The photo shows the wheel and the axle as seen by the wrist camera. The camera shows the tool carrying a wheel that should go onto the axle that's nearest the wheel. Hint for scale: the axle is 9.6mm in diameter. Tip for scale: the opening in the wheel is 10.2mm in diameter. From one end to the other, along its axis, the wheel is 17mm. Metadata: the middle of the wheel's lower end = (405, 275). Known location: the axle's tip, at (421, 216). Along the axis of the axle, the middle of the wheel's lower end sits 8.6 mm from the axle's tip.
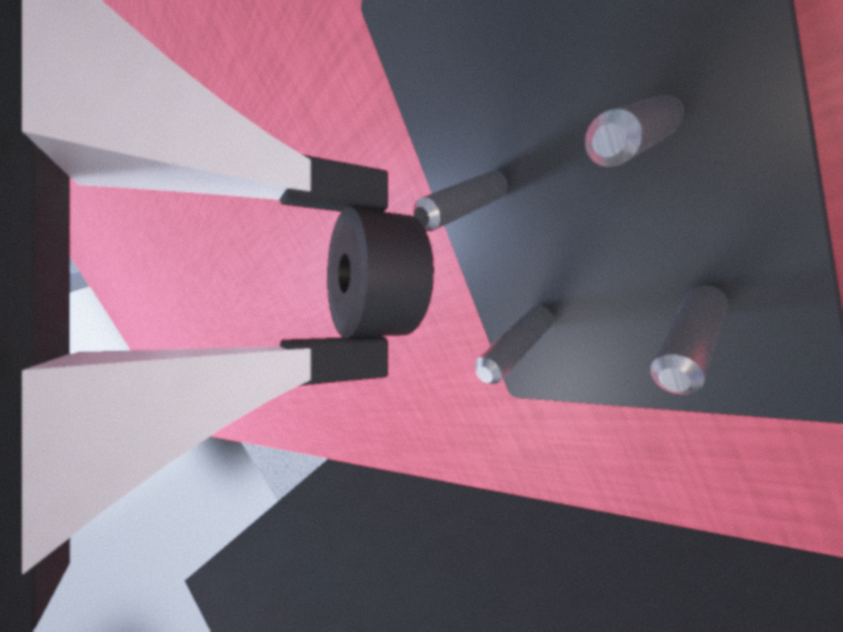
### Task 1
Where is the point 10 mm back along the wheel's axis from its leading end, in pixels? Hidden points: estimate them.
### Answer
(371, 274)
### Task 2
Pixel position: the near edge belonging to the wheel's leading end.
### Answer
(435, 257)
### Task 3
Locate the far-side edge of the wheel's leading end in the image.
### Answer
(382, 289)
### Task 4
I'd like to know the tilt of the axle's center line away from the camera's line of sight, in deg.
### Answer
44
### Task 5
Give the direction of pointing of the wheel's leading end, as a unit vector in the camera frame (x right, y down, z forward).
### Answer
[0.87, 0.00, 0.49]
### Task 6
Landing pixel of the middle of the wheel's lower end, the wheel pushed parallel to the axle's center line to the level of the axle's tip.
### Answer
(425, 264)
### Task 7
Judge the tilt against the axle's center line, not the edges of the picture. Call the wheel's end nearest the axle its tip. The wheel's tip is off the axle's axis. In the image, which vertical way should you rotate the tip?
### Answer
Up
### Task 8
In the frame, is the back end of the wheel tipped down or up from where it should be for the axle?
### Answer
up
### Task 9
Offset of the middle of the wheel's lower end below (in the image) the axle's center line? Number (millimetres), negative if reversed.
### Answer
+12.3
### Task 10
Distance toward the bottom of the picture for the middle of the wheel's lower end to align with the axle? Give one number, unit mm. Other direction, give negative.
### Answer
-12.3
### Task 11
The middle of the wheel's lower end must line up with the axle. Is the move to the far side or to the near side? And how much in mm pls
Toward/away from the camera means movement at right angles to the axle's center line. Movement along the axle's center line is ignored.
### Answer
6.8 mm to the near side
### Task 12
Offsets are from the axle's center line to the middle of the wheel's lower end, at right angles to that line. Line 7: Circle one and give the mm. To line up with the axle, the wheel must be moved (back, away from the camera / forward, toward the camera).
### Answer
Forward, toward the camera, 6.8 mm
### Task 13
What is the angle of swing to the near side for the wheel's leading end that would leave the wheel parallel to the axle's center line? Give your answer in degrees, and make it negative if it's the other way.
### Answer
-12
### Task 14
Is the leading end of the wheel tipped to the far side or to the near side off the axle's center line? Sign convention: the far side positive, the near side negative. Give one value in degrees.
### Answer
-12
